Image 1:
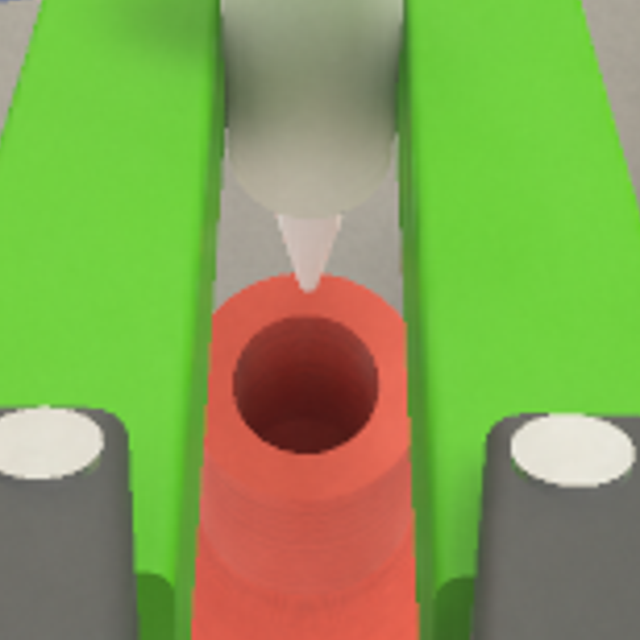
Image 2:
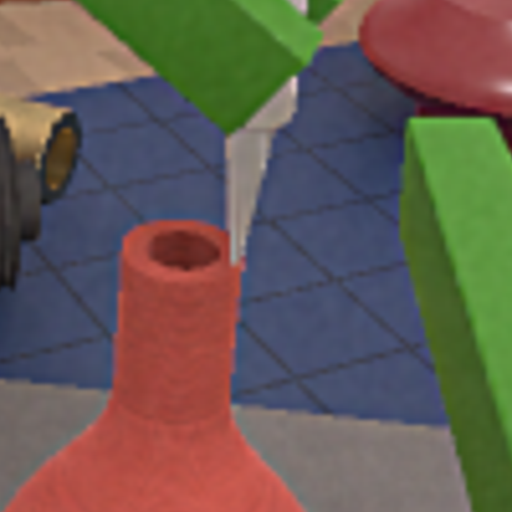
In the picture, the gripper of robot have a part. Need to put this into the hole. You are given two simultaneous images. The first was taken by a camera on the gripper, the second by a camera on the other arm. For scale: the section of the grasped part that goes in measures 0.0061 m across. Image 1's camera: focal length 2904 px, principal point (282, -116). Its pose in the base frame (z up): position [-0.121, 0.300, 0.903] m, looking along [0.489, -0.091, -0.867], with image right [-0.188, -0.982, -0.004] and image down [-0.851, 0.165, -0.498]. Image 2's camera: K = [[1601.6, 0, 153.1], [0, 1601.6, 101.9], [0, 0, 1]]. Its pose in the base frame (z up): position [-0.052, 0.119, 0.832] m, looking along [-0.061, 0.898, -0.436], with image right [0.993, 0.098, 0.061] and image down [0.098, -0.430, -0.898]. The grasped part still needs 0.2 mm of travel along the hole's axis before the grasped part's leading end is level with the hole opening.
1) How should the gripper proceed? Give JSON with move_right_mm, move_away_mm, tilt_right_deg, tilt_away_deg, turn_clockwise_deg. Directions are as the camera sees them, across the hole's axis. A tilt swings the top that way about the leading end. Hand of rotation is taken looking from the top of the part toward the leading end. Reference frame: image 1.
{"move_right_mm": -0.1, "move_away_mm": -6.7, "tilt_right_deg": 0, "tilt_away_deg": -1, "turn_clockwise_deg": 0}
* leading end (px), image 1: (308, 282)
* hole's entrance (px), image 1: (306, 383)
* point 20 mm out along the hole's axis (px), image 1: (307, 260)
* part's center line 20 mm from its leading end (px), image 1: (310, 147)
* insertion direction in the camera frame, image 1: [0.00, 0.50, 0.87]
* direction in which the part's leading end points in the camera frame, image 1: [0.00, 0.51, 0.86]
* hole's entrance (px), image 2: (182, 250)
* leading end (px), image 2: (235, 260)
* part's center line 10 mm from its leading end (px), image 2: (243, 188)
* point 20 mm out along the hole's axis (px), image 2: (194, 103)
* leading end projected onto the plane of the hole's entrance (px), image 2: (235, 261)
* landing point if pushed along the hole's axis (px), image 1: (308, 283)
